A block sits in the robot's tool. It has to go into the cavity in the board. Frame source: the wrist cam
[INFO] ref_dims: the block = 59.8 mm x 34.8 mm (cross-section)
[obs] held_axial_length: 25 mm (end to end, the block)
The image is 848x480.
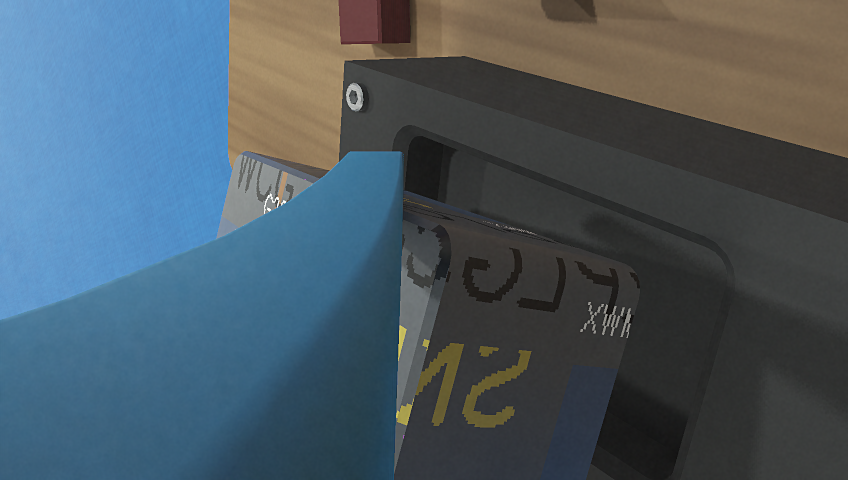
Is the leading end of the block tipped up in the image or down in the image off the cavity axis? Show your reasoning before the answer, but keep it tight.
Leading end at (449, 337)
10 mm back along its center line: (388, 331)
If it were straight, that would be at (393, 358)
The difference has a component of 27.9 px up in the image
At about 7.78 px/mm, that's 27.9 / 7.78 = 3.6 mm
Its back end leans asin(3.6 / 10) = 21° that way, so its leading end points down in the image
So: down
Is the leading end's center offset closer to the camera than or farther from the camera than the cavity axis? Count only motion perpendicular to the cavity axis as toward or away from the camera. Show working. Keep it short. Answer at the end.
Leading end at (449, 337), cavity at (515, 293)
Gap along the axis ≈ 17.0 mm
Pushed straight in, it lands at (530, 307)
Its miss has a component of 9.6 px closer to the camera
Scale that way ≈ 4.65 px/mm
Offset = 9.6 / 4.65 = 2.1 mm
So: closer
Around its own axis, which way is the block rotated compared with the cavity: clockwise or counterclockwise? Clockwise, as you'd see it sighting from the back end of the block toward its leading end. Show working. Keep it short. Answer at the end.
Across its leading end, its midline runs from (419, 451) to (481, 220)
Matched to the cavity, that would run from (411, 442) to (491, 225)
So it's rolled about 8° counterclockwise
So: counterclockwise
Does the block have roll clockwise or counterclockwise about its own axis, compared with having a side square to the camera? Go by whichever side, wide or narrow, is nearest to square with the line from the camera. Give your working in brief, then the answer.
Across its leading end, its midline runs from (419, 451) to (481, 220)
Square to the camera, that would run from (436, 461) to (462, 218)
So it's rolled about 15° clockwise
So: clockwise
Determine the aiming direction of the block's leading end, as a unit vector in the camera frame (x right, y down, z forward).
[0.82, 0.16, 0.55]
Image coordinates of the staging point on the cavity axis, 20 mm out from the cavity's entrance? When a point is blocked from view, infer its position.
(418, 327)
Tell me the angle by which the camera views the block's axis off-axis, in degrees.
54 degrees
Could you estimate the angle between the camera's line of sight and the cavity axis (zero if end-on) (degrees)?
45 degrees
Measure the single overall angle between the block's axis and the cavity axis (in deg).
21 degrees
